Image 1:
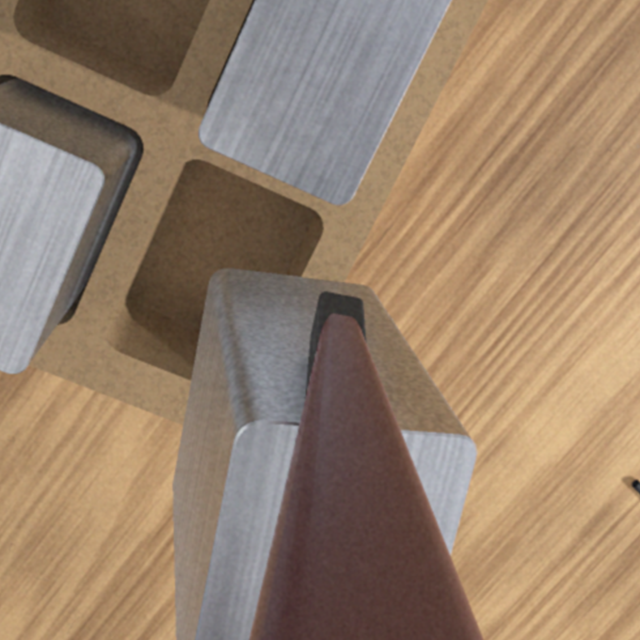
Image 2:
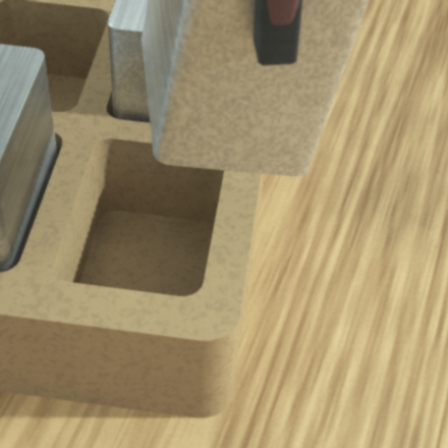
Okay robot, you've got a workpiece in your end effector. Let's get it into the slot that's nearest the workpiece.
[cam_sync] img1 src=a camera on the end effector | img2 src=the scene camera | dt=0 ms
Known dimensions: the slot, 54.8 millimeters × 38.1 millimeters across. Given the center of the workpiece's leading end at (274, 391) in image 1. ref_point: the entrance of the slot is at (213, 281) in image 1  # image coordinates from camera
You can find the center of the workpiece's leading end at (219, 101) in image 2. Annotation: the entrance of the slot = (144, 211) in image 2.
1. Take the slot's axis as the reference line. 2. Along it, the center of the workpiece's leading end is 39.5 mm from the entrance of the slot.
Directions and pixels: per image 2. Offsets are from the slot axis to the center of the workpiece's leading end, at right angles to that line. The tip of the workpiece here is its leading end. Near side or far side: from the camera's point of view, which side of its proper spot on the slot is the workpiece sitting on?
Near side
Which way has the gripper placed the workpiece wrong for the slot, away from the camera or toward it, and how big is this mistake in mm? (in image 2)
Toward the camera, 3.4 mm.
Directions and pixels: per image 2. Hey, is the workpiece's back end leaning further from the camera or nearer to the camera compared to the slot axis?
Further
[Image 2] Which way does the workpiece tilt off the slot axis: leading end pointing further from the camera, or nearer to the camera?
Nearer
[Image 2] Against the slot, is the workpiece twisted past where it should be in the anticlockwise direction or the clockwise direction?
anticlockwise
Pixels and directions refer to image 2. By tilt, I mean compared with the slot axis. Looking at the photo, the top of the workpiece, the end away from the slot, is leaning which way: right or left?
right
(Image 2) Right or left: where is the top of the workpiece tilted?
right
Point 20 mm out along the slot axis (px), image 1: (203, 315)
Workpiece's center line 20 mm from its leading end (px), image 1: (288, 444)
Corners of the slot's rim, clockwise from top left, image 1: (185, 151), (331, 217), (240, 400), (100, 344)
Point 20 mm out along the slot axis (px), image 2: (142, 154)
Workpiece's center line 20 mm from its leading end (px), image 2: (239, 23)
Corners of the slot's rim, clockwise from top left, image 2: (96, 136), (227, 152), (200, 299), (48, 279)
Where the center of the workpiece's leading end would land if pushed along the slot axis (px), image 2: (213, 221)
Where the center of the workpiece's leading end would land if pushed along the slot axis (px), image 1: (282, 312)
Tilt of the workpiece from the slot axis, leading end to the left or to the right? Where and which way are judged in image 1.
Left
